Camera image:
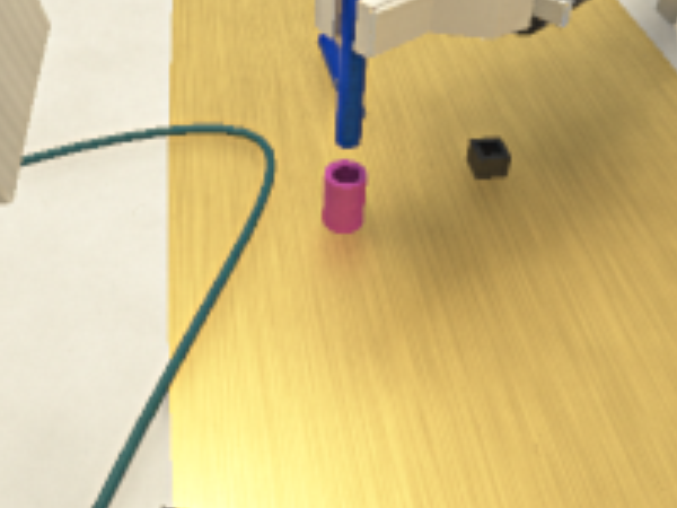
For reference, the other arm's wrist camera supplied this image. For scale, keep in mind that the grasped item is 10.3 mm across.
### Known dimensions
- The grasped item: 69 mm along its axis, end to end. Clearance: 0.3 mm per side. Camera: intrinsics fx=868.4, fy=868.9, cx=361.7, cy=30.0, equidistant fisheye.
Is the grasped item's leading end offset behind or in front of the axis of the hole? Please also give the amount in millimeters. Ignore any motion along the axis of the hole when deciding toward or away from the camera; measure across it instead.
0 mm
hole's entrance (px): (345, 173)
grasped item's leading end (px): (347, 140)
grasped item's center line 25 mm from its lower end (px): (351, 87)
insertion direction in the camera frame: [-0.06, 0.86, 0.50]
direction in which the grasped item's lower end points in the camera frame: [-0.06, 0.86, 0.51]
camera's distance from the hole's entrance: 34.5 cm
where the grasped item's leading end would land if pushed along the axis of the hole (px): (345, 173)
